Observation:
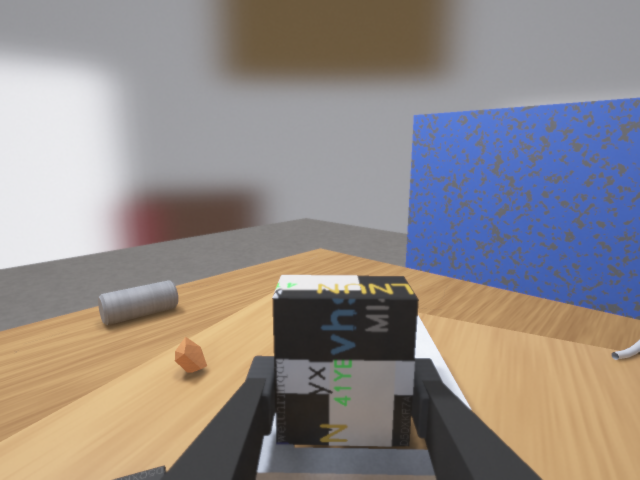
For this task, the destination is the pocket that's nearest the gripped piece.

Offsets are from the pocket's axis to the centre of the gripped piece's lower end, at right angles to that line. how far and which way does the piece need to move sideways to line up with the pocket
9.0 mm right
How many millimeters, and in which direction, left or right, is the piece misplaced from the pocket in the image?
9.0 mm, left
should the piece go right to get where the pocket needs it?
yes
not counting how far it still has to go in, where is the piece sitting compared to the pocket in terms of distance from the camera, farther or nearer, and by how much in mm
nearer, 5.4 mm
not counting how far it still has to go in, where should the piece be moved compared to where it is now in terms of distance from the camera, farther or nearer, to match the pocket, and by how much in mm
farther, 5.4 mm
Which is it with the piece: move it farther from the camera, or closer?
Move it farther from the camera, 5.4 mm.
